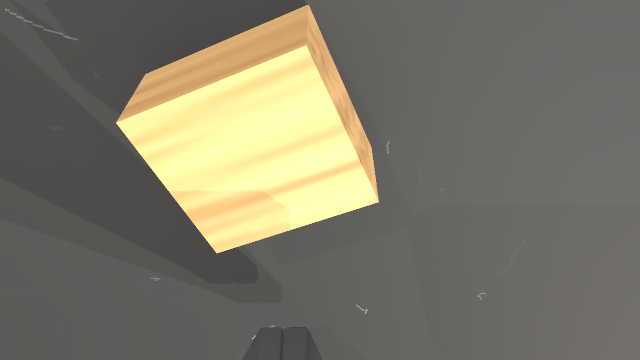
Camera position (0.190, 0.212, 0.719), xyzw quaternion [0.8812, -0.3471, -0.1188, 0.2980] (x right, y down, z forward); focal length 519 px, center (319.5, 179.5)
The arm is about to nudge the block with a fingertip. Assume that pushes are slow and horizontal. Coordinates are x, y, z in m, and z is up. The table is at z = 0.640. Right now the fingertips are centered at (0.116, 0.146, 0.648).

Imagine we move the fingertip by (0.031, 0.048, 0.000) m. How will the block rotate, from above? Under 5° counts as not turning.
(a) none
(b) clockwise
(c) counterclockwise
b

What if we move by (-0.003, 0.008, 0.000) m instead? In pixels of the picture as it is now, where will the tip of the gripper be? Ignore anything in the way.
(250, 325)

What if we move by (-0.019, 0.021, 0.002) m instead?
(154, 336)

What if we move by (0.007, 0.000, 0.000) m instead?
(306, 321)
